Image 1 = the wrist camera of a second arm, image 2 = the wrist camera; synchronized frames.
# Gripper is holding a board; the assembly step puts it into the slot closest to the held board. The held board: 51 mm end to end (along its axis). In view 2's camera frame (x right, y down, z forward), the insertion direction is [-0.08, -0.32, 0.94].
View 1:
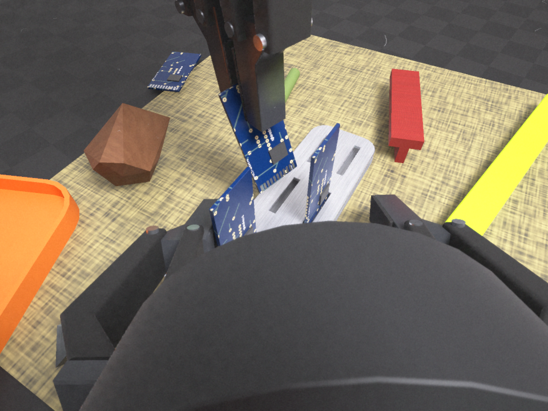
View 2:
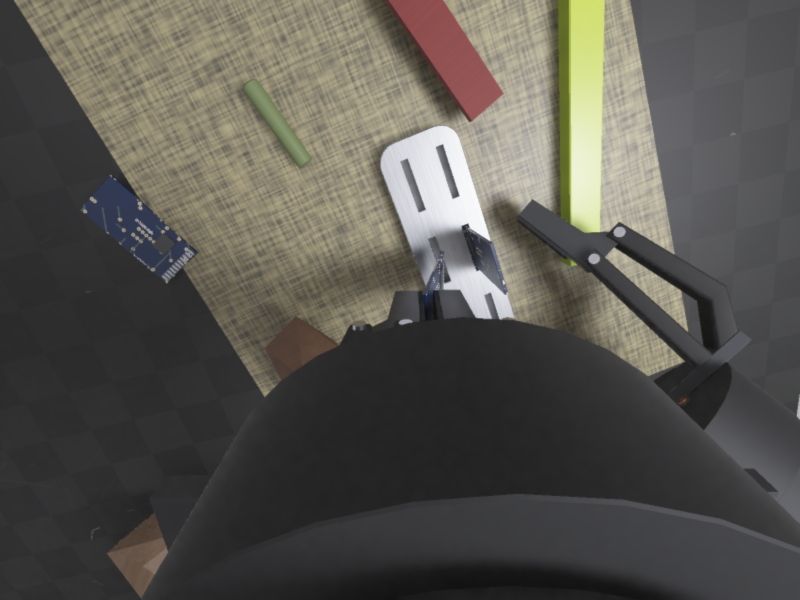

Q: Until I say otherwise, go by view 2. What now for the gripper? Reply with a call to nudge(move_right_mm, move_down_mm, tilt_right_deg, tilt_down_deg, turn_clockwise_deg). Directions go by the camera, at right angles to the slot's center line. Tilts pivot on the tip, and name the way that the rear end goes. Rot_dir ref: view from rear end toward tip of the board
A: nudge(0.9, -3.7, 17, -7, -19)
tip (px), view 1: (278, 179)
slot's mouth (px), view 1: (284, 194)
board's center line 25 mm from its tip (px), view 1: (262, 135)
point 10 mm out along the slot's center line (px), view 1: (285, 181)
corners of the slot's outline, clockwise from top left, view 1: (294, 177), (299, 179), (275, 213), (268, 210)
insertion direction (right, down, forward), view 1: [0.01, 0.62, 0.78]
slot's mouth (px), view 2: (440, 260)
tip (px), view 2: (442, 273)
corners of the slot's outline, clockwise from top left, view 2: (428, 239), (435, 236), (451, 281), (444, 283)
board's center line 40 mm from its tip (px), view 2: (429, 309)
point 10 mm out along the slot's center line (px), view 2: (443, 265)
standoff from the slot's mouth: 13.0 mm
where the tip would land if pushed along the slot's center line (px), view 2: (438, 267)
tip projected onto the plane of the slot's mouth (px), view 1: (278, 196)
